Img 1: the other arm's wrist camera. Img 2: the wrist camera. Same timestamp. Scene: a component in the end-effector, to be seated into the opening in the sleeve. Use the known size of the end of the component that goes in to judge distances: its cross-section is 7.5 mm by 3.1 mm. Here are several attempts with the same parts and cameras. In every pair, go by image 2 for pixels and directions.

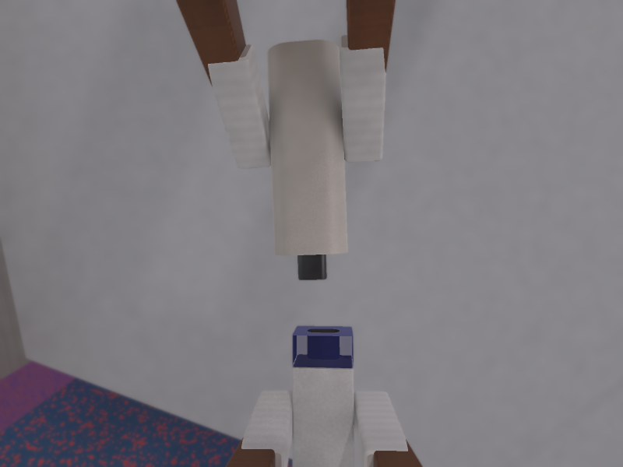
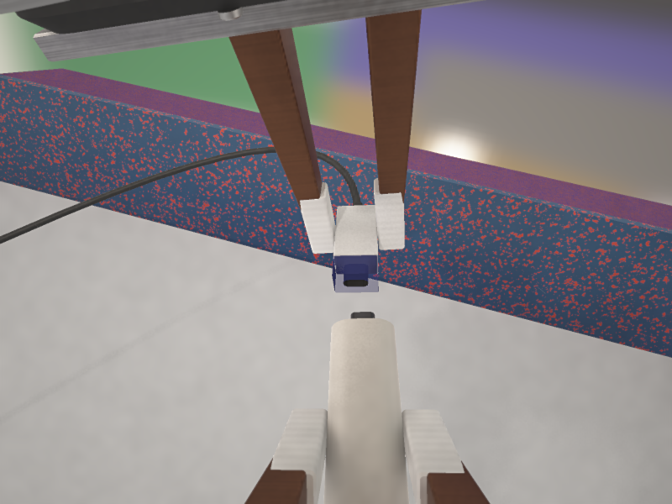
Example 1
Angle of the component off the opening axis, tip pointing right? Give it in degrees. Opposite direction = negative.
-2

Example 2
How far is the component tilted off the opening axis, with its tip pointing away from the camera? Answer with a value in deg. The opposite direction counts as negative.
2

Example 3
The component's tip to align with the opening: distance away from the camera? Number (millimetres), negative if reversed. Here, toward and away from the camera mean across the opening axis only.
2.9
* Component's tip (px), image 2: [362, 314]
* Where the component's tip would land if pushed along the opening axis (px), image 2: [363, 278]
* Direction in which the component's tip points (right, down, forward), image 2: [0.03, -0.74, 0.68]
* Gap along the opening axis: 13.8 mm

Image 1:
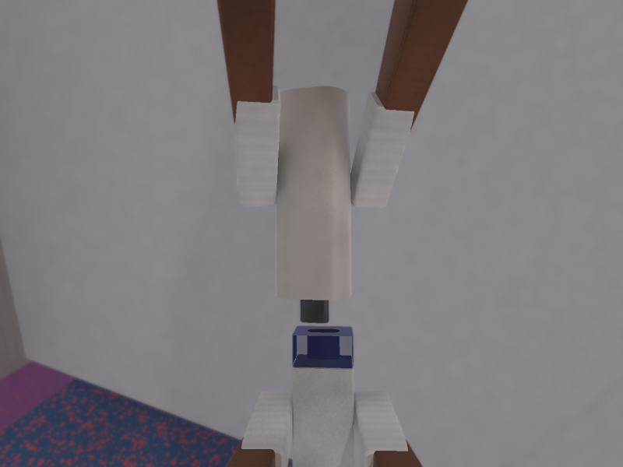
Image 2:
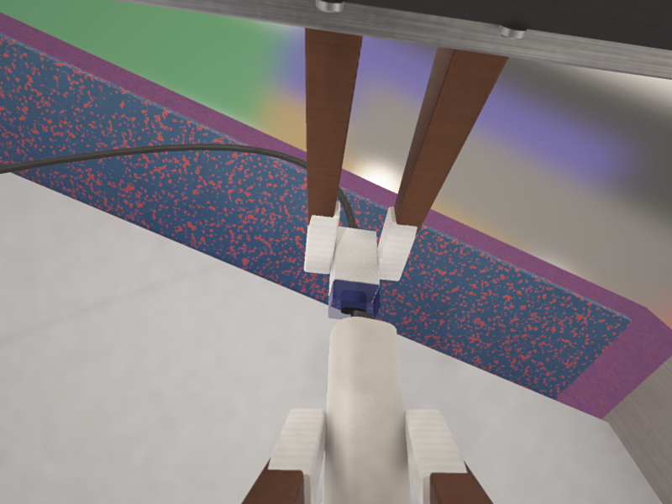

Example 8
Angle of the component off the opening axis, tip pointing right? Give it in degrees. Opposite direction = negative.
0

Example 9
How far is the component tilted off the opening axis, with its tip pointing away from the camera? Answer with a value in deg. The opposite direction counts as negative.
0

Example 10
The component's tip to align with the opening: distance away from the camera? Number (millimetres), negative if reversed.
2.8
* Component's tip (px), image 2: [362, 314]
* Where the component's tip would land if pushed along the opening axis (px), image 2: [362, 306]
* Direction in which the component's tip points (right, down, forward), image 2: [0.03, -0.74, 0.68]
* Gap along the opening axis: 3.0 mm

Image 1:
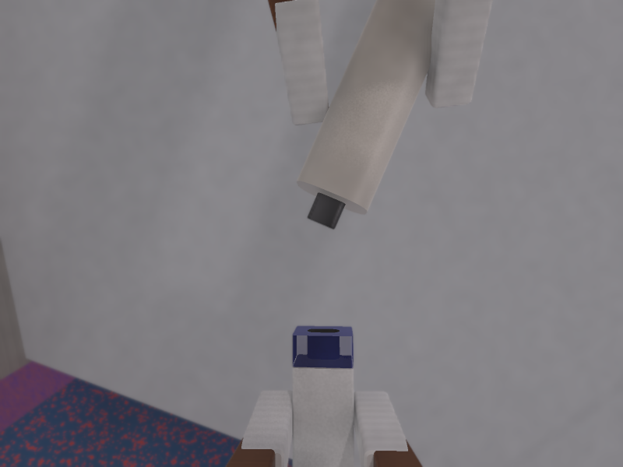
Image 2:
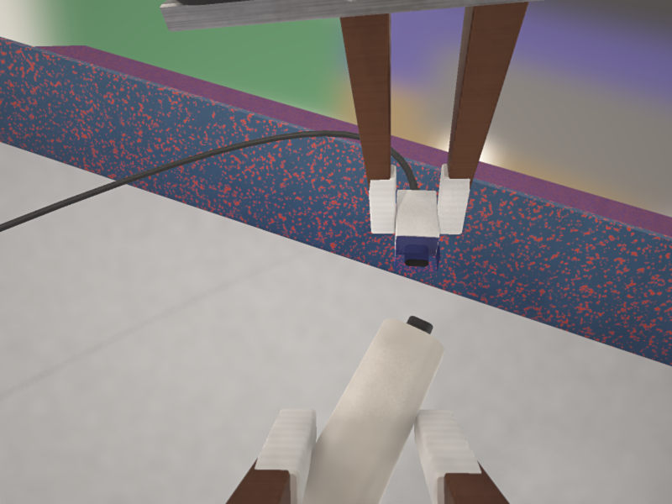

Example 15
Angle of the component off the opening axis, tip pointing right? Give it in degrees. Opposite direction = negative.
24

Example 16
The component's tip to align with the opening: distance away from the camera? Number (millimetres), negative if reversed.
7.4
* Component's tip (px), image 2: [421, 321]
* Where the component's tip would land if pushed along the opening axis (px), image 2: [419, 249]
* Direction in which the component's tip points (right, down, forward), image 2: [0.50, -0.70, 0.51]
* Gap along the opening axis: 27.9 mm

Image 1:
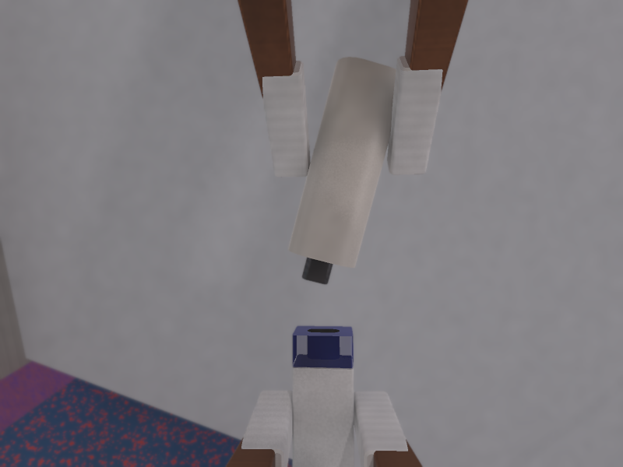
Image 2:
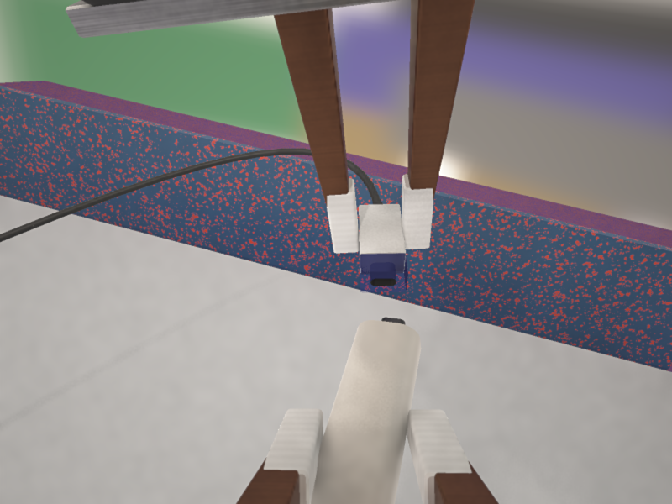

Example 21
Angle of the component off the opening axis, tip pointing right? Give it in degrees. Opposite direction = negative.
15

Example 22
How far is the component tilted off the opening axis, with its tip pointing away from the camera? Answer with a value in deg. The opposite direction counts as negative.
5

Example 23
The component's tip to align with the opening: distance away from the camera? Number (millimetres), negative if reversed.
-3.4
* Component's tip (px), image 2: [393, 321]
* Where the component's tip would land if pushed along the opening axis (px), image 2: [390, 288]
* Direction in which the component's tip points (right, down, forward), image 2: [0.30, -0.67, 0.68]
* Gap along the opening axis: 12.8 mm
